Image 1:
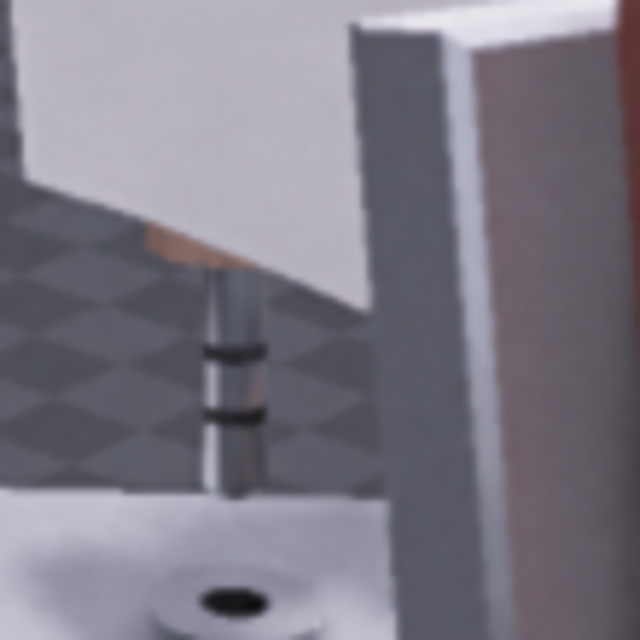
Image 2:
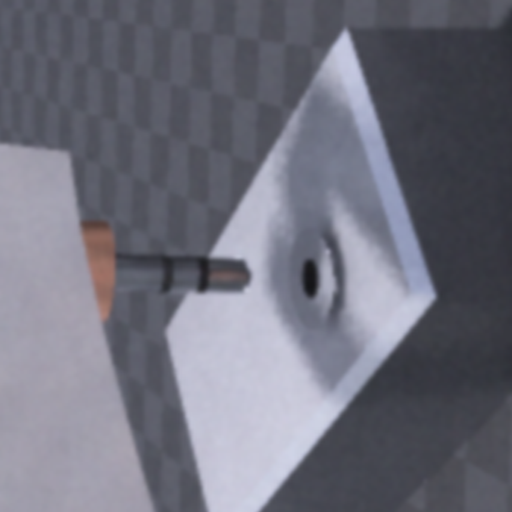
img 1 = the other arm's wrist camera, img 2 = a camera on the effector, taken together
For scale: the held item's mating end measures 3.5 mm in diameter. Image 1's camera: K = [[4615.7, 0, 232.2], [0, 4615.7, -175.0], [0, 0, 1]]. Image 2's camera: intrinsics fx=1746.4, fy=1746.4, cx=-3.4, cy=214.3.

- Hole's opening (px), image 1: (235, 603)
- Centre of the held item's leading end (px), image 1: (235, 492)
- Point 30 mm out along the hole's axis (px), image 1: (269, 86)
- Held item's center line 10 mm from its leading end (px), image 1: (234, 315)
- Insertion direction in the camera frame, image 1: [-0.06, 0.96, 0.28]
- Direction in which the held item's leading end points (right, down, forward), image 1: [0.00, 0.99, 0.17]
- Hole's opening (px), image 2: (310, 278)
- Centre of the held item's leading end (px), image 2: (247, 276)
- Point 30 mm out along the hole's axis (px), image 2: (9, 291)
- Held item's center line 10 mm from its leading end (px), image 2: (145, 273)
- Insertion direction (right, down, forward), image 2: [0.97, -0.03, 0.26]
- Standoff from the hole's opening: 6.3 mm
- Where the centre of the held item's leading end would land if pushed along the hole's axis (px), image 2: (307, 274)
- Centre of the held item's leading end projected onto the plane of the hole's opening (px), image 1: (228, 598)
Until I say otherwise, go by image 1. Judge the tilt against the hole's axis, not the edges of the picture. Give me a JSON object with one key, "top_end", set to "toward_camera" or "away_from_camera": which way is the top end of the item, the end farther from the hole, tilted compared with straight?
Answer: {"top_end": "away_from_camera"}
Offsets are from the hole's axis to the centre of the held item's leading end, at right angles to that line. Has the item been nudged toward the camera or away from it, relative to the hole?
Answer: Away from it
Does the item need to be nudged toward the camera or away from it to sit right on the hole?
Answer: Toward it
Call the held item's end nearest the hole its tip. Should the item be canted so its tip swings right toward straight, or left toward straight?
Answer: Left
